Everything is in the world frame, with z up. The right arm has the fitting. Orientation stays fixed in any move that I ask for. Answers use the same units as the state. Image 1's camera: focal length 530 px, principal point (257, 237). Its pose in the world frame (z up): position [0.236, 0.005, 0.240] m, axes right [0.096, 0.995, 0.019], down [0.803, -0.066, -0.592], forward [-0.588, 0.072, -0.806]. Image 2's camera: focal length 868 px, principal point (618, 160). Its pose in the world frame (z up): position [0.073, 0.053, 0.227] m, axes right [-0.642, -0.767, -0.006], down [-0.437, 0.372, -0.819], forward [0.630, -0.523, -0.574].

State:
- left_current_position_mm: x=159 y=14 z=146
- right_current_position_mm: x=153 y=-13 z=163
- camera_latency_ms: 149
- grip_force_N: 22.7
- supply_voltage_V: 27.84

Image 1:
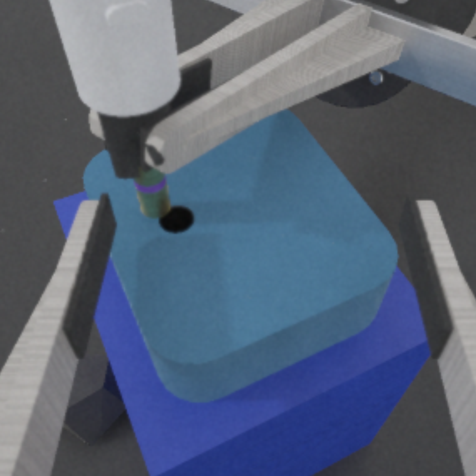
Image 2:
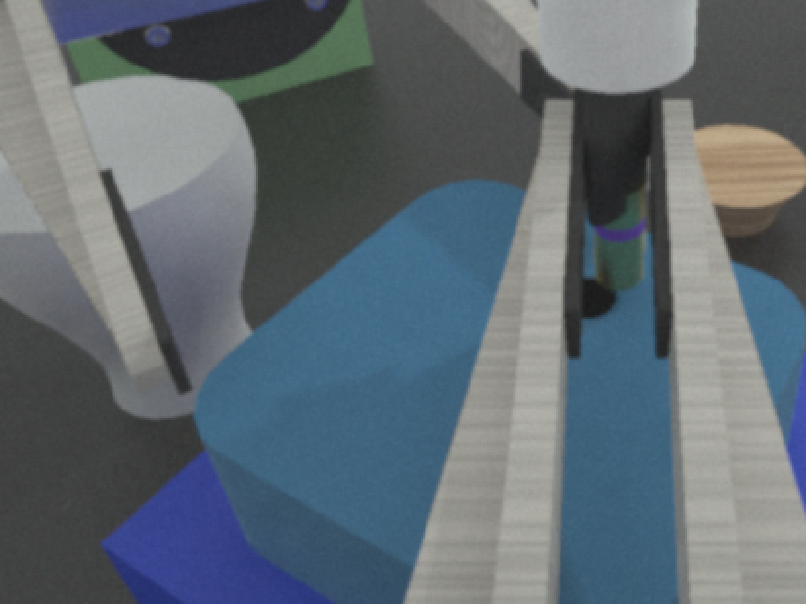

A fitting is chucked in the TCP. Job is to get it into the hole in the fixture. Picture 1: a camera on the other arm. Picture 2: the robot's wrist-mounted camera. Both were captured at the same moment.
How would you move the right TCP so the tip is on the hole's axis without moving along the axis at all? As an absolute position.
x=155 y=-8 z=163
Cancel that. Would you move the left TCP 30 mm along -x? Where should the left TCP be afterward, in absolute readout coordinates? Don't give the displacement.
x=129 y=14 z=146
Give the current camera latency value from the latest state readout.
149 ms
